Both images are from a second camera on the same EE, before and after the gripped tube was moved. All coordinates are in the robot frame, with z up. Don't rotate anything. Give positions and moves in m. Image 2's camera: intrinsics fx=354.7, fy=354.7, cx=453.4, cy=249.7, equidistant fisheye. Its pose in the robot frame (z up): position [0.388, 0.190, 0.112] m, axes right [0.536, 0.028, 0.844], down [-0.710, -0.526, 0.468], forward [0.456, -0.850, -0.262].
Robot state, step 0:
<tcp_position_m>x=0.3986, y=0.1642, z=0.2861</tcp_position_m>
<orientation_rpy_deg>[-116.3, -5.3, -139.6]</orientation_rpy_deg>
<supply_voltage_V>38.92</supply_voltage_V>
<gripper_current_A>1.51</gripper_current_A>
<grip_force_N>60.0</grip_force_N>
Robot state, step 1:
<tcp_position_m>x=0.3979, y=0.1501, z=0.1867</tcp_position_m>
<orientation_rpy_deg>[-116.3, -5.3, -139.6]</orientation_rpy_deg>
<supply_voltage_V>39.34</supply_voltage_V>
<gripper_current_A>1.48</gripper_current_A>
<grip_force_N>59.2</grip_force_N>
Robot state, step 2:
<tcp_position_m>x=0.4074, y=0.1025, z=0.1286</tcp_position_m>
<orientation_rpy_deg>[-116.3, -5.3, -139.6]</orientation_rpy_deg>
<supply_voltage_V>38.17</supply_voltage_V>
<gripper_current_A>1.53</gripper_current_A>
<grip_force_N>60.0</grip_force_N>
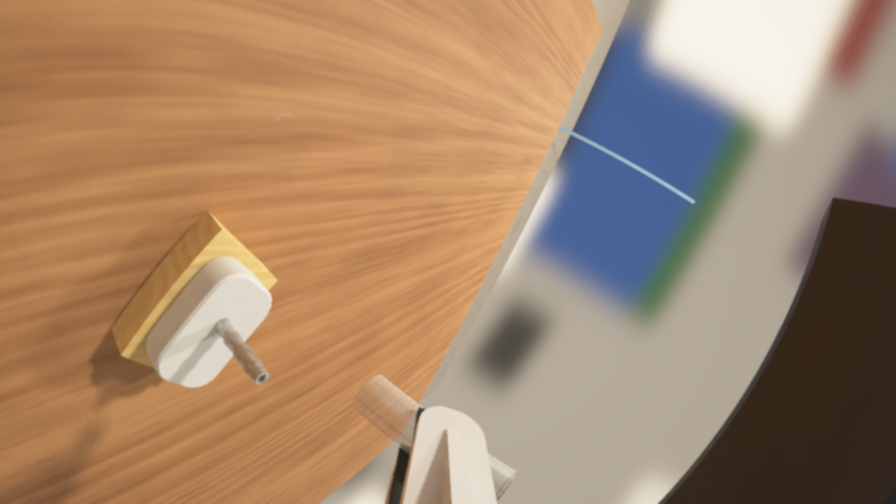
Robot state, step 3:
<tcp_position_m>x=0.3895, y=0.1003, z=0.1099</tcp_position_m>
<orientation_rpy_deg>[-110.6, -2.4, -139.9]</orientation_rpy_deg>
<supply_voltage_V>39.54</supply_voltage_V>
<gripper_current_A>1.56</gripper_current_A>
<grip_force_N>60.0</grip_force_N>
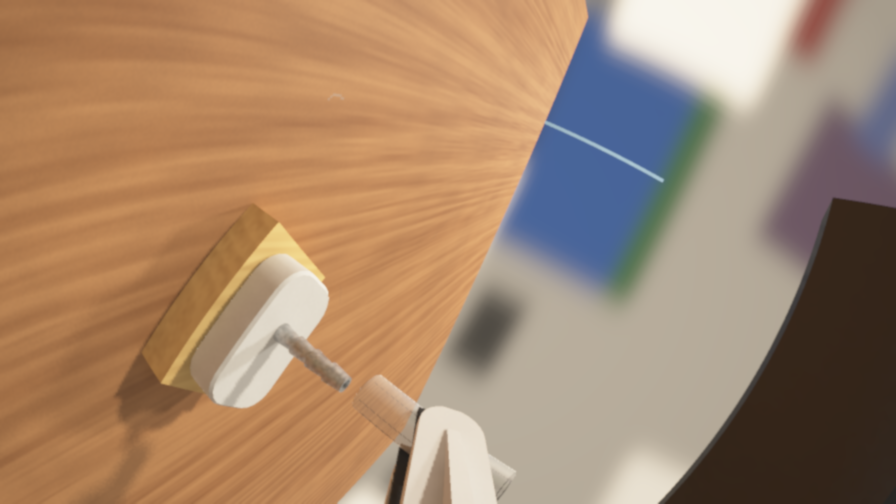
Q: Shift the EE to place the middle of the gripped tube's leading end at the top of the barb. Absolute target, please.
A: x=0.3875, y=0.1072, z=0.1066
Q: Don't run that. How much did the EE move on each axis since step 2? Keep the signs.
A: x=-0.0179, y=-0.0022, z=-0.0187
